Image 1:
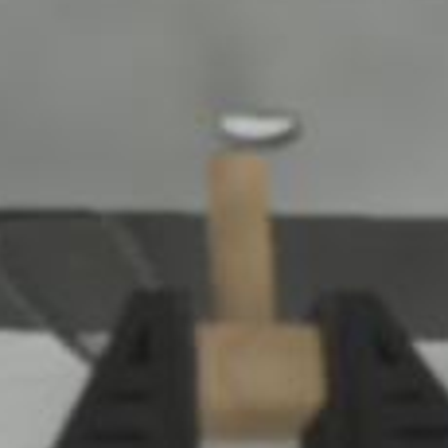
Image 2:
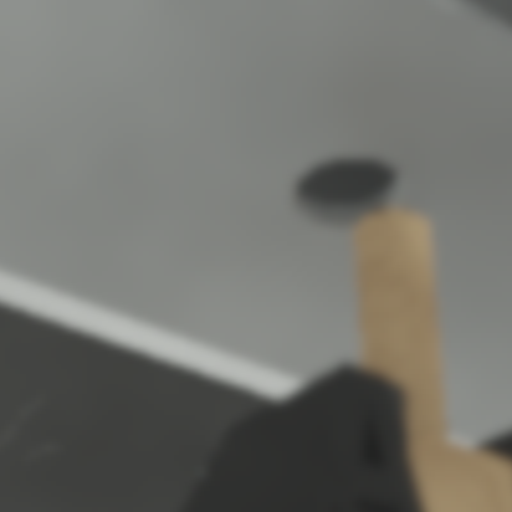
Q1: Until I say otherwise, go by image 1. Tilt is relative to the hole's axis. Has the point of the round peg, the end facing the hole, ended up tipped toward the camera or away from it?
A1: Away from it

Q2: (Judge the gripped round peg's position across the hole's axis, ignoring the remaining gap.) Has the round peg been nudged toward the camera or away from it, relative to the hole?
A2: Away from it

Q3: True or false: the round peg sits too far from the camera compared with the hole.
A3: True

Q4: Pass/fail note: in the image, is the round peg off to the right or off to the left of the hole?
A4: Off to the left

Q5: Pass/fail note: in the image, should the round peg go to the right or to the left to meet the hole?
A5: To the right

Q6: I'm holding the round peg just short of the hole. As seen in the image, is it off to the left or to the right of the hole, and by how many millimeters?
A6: To the left, 3.2 mm
